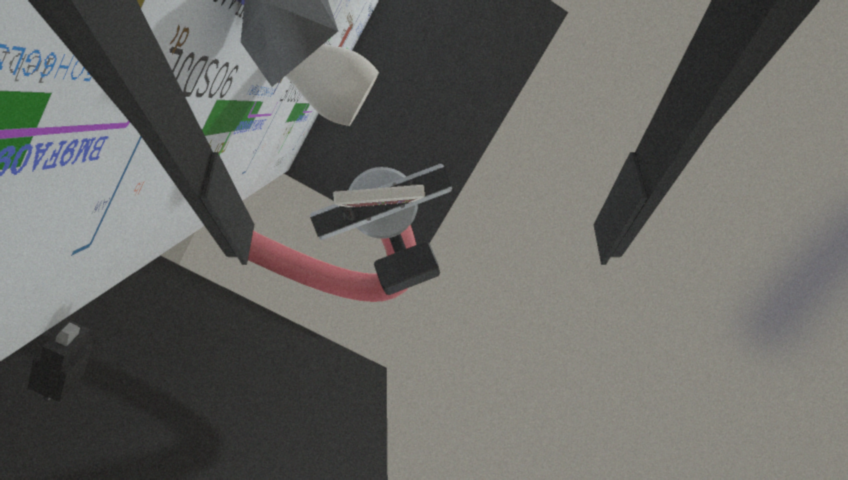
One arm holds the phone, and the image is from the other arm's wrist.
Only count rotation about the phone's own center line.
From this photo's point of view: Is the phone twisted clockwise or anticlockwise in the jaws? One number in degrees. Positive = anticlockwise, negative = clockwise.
-16
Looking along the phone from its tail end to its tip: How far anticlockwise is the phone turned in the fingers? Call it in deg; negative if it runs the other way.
+16
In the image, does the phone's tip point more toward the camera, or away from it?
Toward
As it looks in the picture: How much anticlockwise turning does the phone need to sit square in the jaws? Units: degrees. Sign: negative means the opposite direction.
+16
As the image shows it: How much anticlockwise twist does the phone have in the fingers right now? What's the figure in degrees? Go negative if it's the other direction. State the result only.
-16
